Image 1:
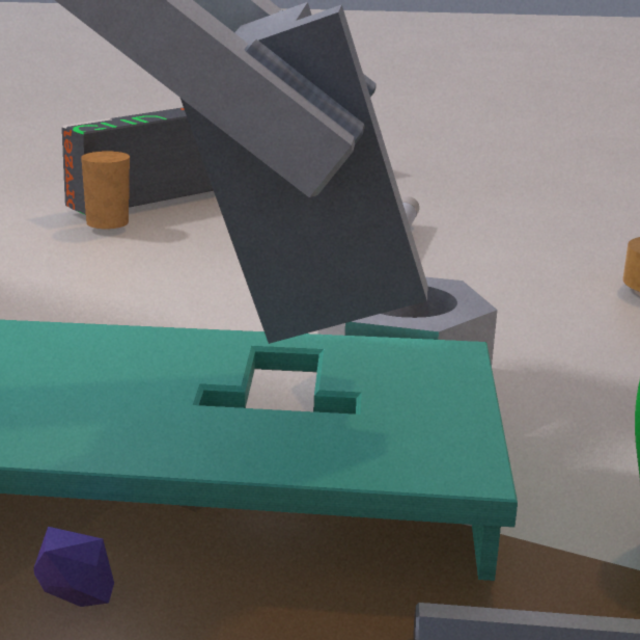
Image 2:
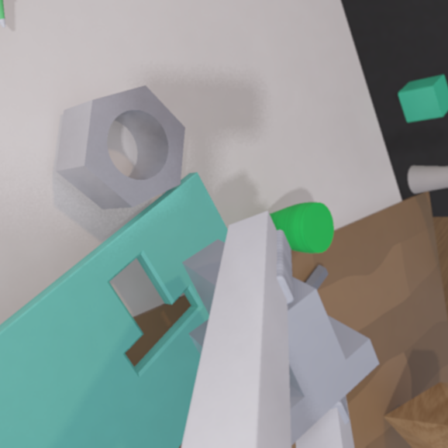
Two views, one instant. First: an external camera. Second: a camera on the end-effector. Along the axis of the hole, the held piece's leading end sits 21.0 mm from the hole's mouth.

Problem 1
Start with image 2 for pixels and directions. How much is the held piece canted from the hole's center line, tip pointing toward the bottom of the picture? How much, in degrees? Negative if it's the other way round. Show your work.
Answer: Tip at [219, 288]
50 mm back along its center line: [301, 346]
If it were straight, that would be at [339, 301]
The difference has a component of 48.9 px toward the bottom of the picture
At about 3.84 px/mm, that's 48.9 / 3.84 = 12.7 mm
Its tail end leans asin(12.7 / 50) = 15° that way, so its tip points toward the top of the picture
=> -15
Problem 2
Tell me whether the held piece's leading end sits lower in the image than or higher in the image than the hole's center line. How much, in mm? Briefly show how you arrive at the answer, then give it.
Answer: Tip at [219, 288], hole at [150, 304]
Gap along the axis ≈ 21.0 mm
Pushed straight in, it lands at [181, 285]
Its miss has a component of 22.8 px toward the top of the picture
Scale that way ≈ 2.86 px/mm
Offset = 22.8 / 2.86 = 8.0 mm
=> higher, 8.0 mm
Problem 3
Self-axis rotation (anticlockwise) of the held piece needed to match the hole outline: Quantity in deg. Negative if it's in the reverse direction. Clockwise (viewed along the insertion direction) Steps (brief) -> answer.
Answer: Across its tip, its midline runs from [179, 316] to [256, 263]
Matched to the hole, that would run from [180, 318] to [255, 261]
So it's rolled about 3° clockwise
=> +3
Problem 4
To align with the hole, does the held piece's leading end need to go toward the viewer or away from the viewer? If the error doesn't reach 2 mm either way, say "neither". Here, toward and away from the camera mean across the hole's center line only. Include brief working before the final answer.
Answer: Image 2: tip at [219, 288], hole at [150, 304]
Image 1: tip at [351, 293], hole at [281, 376]
Let g be the gap along the axis, d the offset away from image 2's camera, and s the offset downward in image 2
s ≈ -8.0 mm
In image 2 it looks 21.9 mm out along the axis: 0.58 g + 0.82 d + 0.03 s = 21.9
In image 1 it looks 17.5 mm out along the axis: 0.92 g - 0.31 d - 0.25 s = 17.5
Solving: g = 21.0 mm, d = 12.2 mm
=> toward
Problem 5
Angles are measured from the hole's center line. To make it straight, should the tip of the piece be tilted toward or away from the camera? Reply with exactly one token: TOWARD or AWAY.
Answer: TOWARD
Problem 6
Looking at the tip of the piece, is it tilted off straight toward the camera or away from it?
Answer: Away
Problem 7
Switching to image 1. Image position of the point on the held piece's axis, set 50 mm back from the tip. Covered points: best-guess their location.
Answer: [274, 60]
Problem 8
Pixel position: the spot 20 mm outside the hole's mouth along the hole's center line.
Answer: [284, 289]
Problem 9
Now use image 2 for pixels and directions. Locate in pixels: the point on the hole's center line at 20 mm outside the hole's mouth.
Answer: [186, 309]
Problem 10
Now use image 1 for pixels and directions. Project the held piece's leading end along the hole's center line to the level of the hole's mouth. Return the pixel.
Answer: [347, 386]
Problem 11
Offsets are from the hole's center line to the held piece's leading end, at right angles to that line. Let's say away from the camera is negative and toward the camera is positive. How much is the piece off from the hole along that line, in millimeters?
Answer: +4.1 mm
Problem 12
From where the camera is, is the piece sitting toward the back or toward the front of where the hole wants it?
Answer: front
